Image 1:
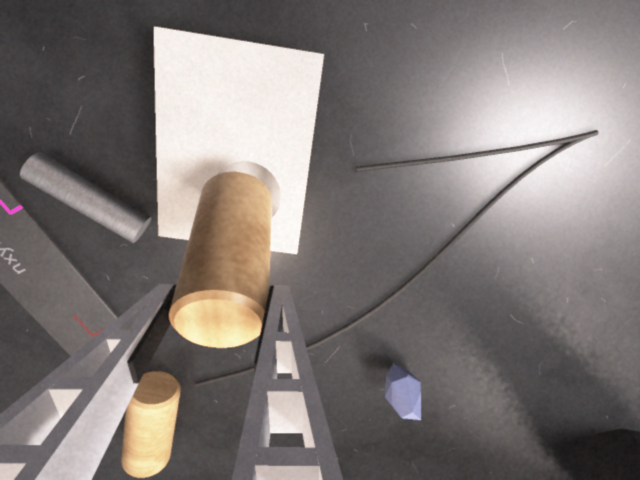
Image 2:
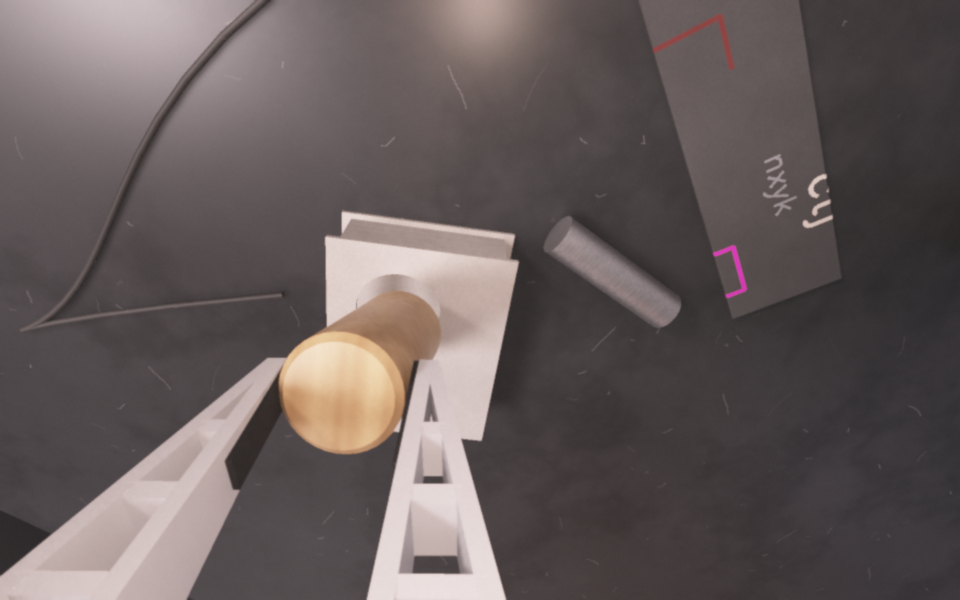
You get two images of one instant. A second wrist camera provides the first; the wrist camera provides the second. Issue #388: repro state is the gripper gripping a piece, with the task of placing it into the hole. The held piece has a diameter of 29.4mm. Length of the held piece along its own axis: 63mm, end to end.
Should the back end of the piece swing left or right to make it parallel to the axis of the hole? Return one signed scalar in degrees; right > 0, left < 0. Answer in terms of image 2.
+9
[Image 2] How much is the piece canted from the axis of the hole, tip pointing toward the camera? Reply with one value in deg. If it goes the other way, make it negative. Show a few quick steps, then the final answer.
Tip at (400, 331)
50 mm back along its center line: (355, 378)
If it were straight, that would be at (373, 440)
The difference has a component of 46.6 px toward the camera
At about 2.85 px/mm, that's 46.6 / 2.85 = 16.4 mm
Its back end leans asin(16.4 / 50) = 19° that way, so its tip points away from the camera
=> -19
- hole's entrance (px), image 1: (246, 195)
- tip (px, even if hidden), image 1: (237, 198)
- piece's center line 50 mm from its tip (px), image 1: (223, 292)
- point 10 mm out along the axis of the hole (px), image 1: (242, 201)
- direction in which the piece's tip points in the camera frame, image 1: [-0.07, -0.69, 0.72]
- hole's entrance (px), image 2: (398, 311)
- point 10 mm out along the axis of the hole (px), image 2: (394, 326)
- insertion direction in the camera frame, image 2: [0.00, -0.52, 0.86]
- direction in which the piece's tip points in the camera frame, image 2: [0.06, -0.17, 0.98]
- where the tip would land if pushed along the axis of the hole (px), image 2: (404, 314)
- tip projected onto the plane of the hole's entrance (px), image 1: (242, 191)
